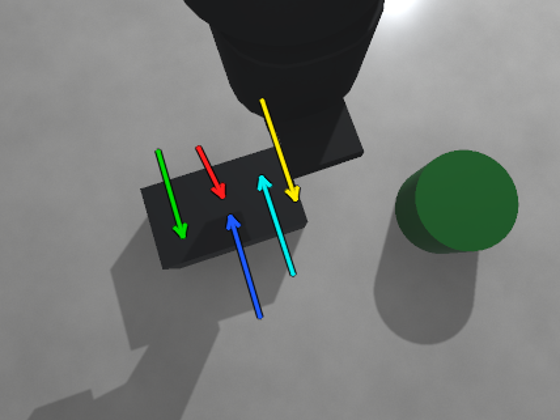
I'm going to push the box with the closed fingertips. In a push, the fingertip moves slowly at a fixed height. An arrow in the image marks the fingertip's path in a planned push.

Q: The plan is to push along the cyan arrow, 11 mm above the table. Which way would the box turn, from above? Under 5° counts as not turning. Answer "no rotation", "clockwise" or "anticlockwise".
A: anticlockwise
